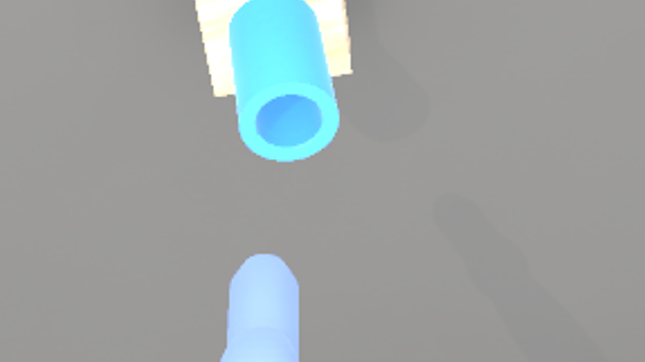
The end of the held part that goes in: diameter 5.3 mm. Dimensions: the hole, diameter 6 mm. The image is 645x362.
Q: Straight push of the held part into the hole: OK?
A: Not yet. Tilt the held part's rear end 7° right, pivoting on its leading end. Shift the held part 4 mm right and 1 mm away from the camera. Then guide it straight in.
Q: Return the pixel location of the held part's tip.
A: (264,269)
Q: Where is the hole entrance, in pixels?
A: (289,122)
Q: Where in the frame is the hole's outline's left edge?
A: (255,127)
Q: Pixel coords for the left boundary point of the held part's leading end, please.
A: (242,271)
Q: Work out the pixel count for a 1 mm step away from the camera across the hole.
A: 8.7
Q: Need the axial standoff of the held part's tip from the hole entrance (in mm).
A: 17 mm
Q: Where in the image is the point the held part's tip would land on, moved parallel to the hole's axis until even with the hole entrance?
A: (246,123)
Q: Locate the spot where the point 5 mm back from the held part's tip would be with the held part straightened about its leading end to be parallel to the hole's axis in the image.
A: (271,322)
